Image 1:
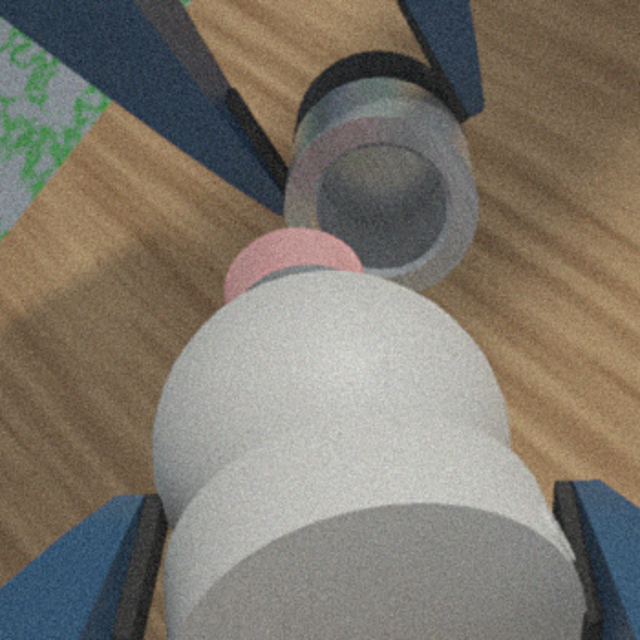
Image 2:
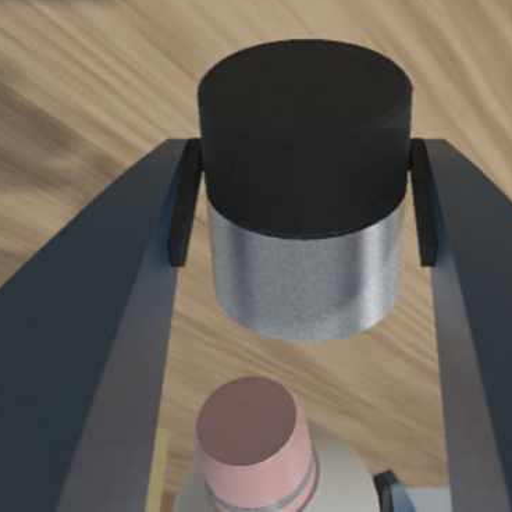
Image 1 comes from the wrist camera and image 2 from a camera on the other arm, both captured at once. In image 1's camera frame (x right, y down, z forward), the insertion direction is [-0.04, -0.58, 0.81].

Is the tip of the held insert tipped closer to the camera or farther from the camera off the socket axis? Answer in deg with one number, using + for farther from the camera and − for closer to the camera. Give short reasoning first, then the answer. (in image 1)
If it were straight, the held insert would be seen about 27° from end-on
It's seen about 32° from end-on
Its rear end leans 32 - 27 = 5° farther from the camera, so its tip points closer to the camera
=> -5

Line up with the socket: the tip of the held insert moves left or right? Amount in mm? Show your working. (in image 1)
Tip at (293, 283), socket at (381, 212)
Gap along the axis ≈ 26.6 mm
Pushed straight in, it lands at (301, 208)
Its miss has a component of 80.2 px left
Scale that way ≈ 6.24 px/mm
Offset = 80.2 / 6.24 = 12.9 mm
=> 12.9 mm right

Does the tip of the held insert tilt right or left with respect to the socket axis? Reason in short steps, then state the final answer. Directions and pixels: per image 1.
Tip at (293, 283)
50 mm back along its center line: (350, 520)
If it were straight, that would be at (270, 492)
The difference has a component of 80.5 px right
At about 9.22 px/mm, that's 80.5 / 9.22 = 8.7 mm
Its rear end leans asin(8.7 / 50) = 10° that way, so its tip points left
=> Left

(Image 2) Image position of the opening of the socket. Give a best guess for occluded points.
(308, 275)

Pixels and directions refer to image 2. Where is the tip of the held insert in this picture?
(246, 419)

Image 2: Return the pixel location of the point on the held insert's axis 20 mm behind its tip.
(263, 477)

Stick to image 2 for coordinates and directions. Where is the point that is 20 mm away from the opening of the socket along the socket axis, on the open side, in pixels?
(309, 363)

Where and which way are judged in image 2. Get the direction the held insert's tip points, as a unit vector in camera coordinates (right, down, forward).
[-0.10, -0.76, -0.64]

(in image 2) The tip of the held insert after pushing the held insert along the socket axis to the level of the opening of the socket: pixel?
(238, 302)

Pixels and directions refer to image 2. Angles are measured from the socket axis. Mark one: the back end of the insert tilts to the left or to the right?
right

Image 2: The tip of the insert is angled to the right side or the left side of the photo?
It is angled to the left side.

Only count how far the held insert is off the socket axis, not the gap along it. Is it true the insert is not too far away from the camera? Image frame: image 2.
Yes

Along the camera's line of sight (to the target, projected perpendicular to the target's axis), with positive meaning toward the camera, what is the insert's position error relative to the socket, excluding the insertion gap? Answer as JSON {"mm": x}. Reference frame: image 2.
{"mm": 5.8}

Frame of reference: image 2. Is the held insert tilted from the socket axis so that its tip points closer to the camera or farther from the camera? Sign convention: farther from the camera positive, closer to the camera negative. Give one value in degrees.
-9
